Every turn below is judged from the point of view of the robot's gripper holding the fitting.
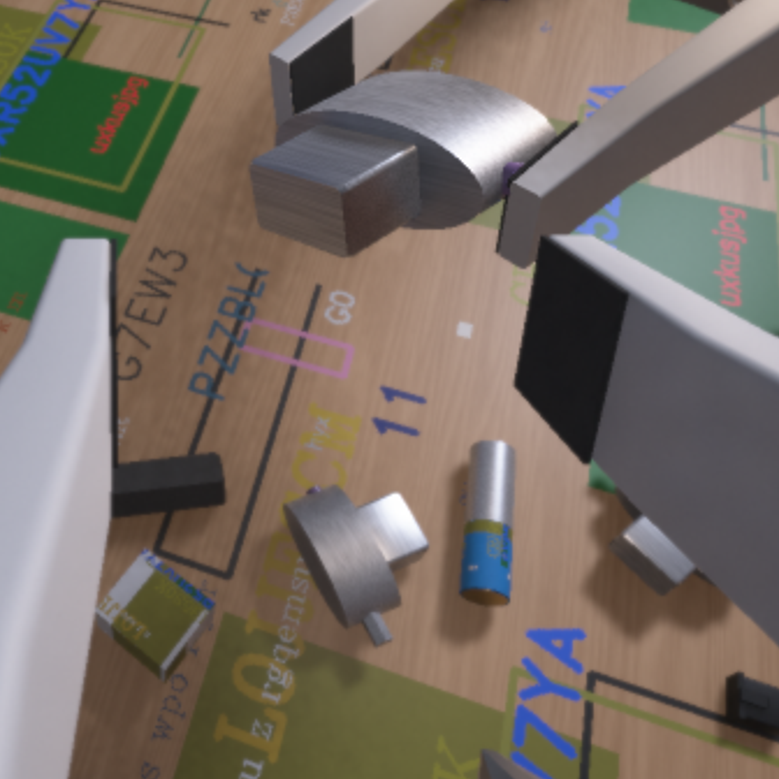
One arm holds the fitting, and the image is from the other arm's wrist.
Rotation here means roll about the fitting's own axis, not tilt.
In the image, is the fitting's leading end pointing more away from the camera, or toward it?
Toward
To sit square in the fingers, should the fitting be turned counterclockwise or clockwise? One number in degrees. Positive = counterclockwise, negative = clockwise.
+17
